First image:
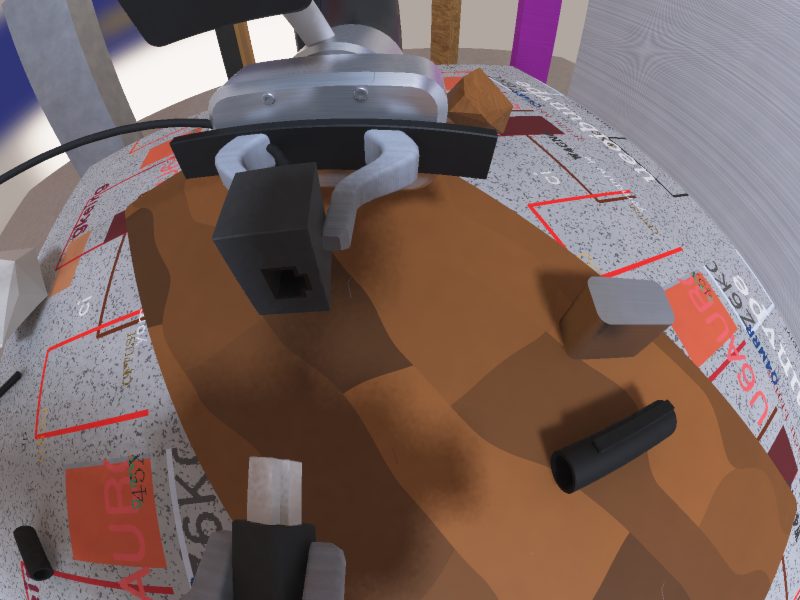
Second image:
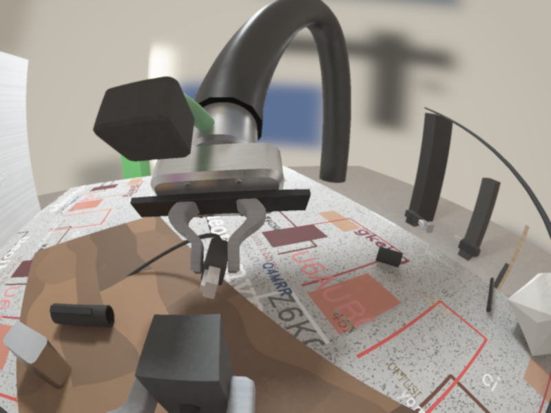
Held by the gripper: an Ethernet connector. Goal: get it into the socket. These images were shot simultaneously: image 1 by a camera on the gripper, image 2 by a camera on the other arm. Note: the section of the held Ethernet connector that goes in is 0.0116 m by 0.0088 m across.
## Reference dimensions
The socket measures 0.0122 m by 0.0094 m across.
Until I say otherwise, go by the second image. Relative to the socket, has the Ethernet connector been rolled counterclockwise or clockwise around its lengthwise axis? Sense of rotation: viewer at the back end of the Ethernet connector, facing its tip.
Counterclockwise
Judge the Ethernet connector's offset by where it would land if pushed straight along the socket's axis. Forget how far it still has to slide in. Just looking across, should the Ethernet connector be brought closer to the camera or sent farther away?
closer
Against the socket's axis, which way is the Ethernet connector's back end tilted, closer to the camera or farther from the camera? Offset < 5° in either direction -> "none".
none
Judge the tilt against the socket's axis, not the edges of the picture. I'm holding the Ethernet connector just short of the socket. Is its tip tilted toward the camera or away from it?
Away from the camera.
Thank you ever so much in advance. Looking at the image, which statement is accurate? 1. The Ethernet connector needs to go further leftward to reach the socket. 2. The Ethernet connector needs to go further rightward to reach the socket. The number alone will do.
1
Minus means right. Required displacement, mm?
3.4 mm
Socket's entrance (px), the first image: (284, 283)
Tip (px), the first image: (276, 460)
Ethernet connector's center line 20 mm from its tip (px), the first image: (274, 543)
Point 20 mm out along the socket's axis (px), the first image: (278, 355)
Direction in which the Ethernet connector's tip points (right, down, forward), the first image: [-0.03, -0.86, 0.51]
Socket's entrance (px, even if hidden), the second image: (195, 349)
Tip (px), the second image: (209, 290)
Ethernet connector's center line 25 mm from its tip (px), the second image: (215, 264)
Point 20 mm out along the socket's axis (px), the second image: (199, 313)
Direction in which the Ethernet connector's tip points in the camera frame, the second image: [0.09, 0.37, -0.92]
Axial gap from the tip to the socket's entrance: 4.38 cm
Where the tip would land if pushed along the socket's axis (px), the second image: (203, 358)
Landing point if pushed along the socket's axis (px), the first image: (284, 296)
